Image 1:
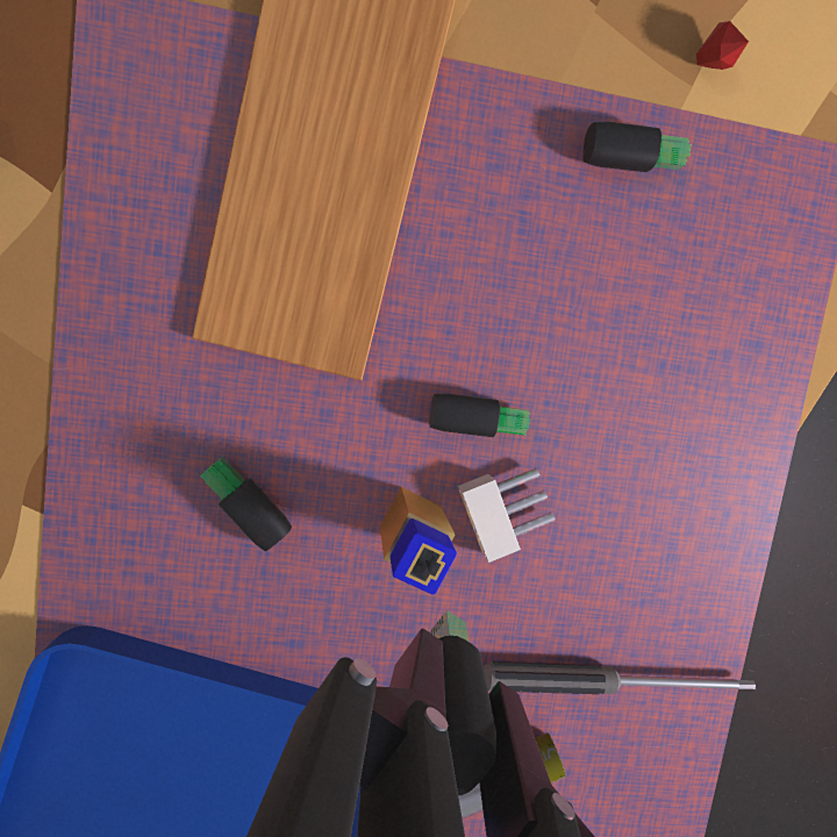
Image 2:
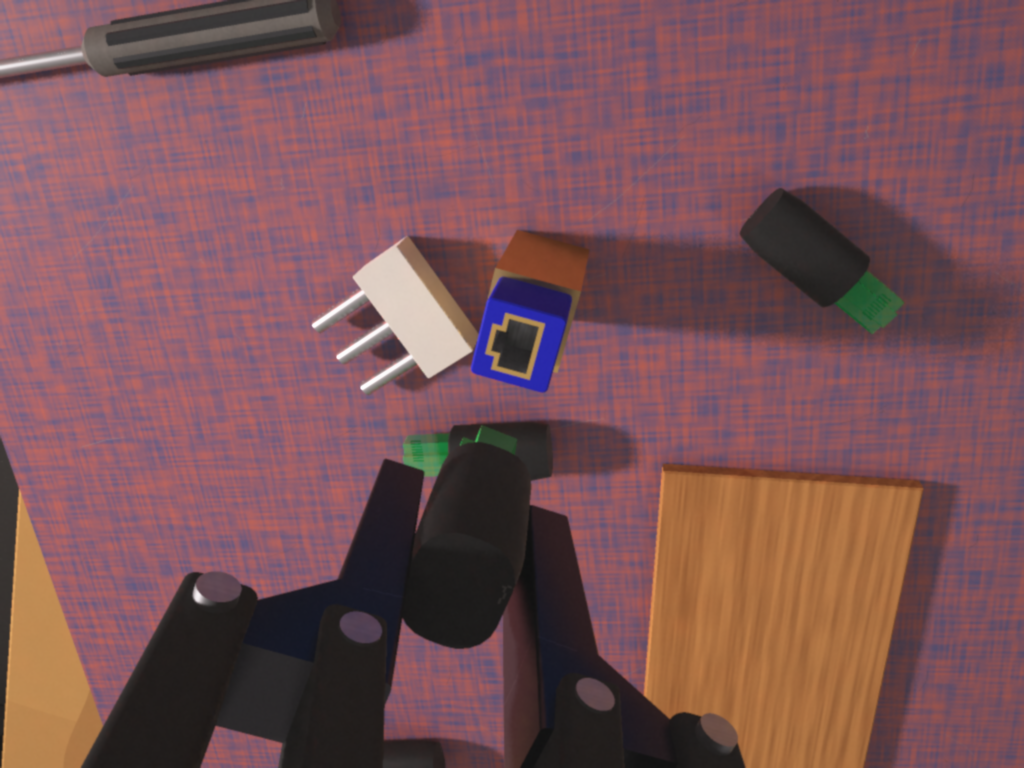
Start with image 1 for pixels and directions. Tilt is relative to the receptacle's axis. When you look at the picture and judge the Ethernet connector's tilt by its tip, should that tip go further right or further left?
The tip should go further left.
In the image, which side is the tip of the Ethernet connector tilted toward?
Right
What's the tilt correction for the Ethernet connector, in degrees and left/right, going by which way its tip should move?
7° left
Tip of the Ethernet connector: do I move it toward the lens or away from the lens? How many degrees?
Away from the lens, 3°
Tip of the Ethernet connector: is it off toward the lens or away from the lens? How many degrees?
Toward the lens, 3°
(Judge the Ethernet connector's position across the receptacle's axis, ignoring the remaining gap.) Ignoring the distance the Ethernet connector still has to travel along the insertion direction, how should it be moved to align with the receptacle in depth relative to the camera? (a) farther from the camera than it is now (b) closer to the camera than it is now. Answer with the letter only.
a
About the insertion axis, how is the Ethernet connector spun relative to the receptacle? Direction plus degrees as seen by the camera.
CW 7°
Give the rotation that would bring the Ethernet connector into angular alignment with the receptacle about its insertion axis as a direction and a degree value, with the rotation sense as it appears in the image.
anticlockwise 7 deg
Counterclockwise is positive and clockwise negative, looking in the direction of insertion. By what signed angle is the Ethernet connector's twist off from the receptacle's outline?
-7°
